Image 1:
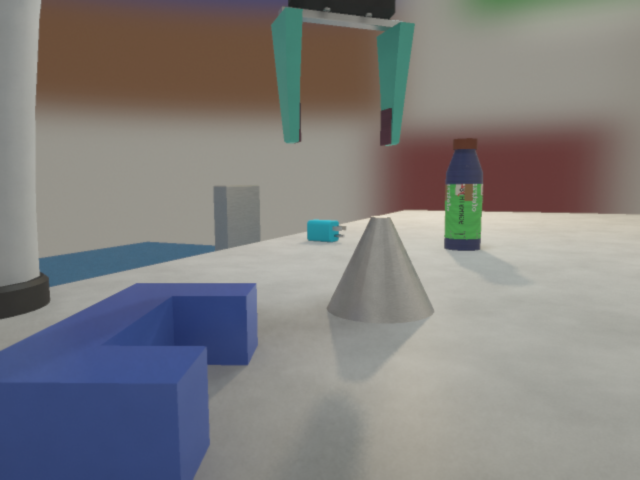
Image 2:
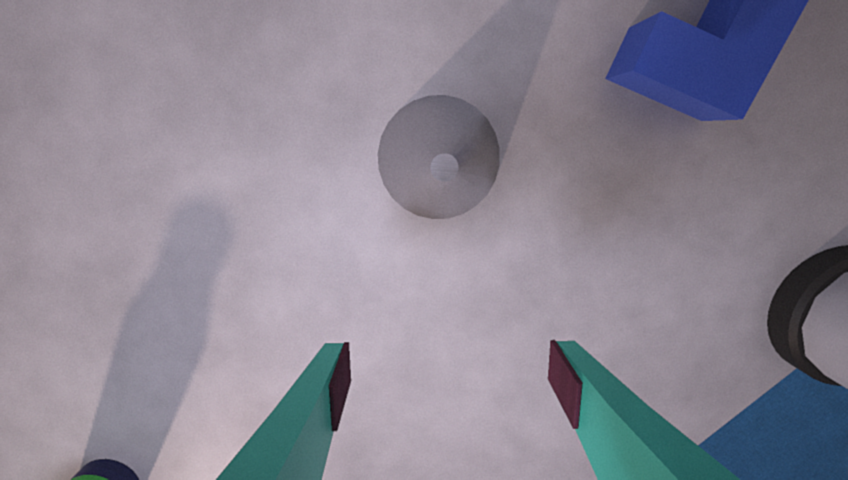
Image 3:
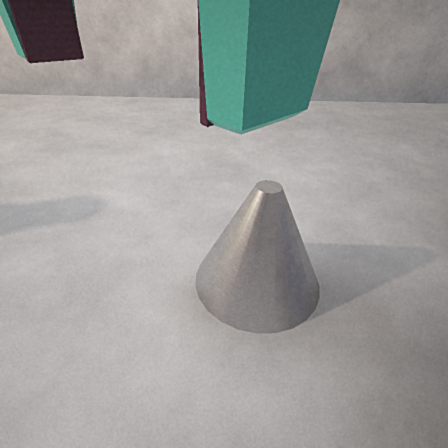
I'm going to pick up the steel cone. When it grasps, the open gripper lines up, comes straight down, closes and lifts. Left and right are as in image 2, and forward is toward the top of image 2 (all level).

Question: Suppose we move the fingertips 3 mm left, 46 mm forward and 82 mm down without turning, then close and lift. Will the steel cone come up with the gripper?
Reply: No.

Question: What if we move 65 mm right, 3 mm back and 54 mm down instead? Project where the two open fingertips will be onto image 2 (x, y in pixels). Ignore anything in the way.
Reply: (499, 311) and (647, 309)

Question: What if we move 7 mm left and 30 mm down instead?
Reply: (345, 326) and (513, 324)

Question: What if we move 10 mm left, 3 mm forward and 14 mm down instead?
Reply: (331, 336) and (515, 334)
